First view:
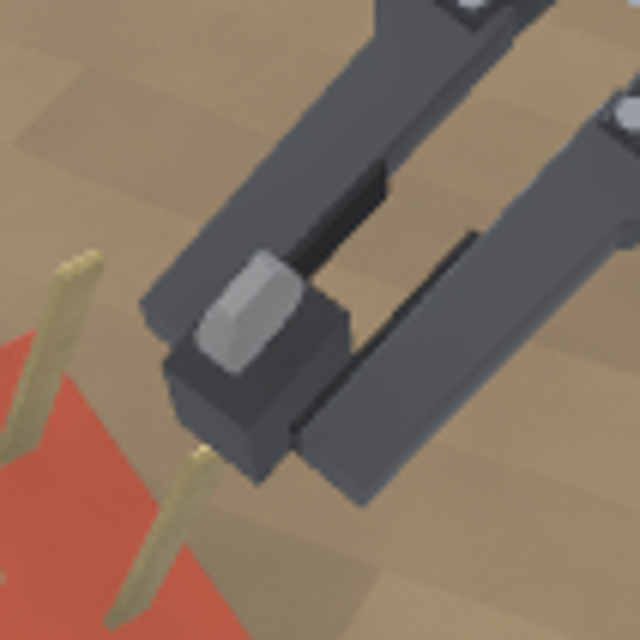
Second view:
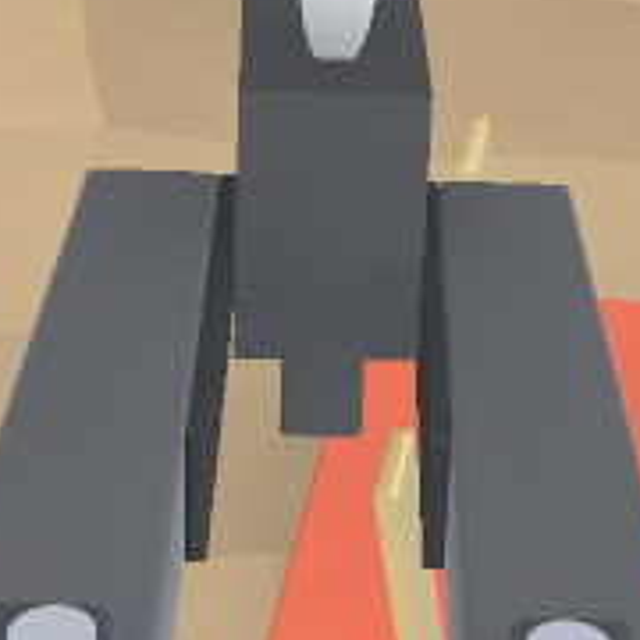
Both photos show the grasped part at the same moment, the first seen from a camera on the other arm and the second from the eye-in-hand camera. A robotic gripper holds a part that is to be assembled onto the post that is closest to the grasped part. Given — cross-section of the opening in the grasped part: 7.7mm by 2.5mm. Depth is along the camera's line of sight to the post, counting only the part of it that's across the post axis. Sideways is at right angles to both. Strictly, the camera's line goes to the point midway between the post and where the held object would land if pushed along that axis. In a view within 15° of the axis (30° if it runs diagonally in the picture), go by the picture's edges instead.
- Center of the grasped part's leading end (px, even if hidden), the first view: (271, 422)
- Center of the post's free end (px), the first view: (212, 447)
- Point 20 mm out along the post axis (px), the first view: (248, 379)
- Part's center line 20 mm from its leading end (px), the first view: (261, 368)
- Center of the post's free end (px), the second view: (393, 460)
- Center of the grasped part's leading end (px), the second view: (319, 396)
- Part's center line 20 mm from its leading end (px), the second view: (328, 164)
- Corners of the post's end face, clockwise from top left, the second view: (391, 425), (412, 427), (395, 497), (373, 494)
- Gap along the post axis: 11.7 mm
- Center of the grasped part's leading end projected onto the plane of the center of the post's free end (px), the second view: (336, 489)
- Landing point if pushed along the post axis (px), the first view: (250, 460)
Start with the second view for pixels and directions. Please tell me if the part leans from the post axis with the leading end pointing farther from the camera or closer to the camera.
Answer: Closer
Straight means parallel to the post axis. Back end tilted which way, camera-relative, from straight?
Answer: Away from the camera.
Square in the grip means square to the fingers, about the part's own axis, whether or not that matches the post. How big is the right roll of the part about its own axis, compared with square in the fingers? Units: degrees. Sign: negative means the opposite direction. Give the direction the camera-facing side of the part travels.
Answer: +2
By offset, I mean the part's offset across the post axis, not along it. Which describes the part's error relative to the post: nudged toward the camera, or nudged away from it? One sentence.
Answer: It's nudged toward the camera.
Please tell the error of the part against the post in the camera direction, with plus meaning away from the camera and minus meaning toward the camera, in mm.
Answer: -1.8 mm
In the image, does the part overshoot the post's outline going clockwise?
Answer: No.
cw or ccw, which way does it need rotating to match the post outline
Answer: cw
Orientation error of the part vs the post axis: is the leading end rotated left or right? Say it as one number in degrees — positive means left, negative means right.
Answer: +10
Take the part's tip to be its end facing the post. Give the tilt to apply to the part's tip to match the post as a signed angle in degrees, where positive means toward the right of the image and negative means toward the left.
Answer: +10°
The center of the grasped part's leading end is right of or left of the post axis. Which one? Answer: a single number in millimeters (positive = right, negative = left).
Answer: -4.9
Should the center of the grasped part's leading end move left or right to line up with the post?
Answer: Right
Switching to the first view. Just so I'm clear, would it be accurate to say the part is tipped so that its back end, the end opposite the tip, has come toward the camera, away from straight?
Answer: Yes
